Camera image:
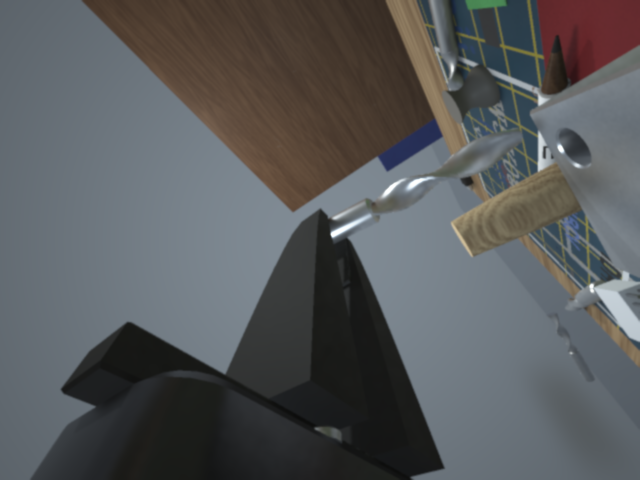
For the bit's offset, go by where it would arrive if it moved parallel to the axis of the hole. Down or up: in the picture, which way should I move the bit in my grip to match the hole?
down
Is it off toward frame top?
Yes
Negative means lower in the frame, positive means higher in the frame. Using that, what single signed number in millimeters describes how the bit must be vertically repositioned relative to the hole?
-10.7 mm
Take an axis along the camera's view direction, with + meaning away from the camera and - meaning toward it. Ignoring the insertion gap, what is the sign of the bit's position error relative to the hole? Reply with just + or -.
+
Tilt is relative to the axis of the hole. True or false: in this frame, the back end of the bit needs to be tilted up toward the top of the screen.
False
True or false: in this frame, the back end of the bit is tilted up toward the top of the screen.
True
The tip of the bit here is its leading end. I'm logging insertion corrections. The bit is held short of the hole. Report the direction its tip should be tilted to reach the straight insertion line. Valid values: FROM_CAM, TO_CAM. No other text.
FROM_CAM
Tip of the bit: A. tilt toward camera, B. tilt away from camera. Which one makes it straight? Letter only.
B
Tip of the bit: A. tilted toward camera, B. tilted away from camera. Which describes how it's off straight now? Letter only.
A
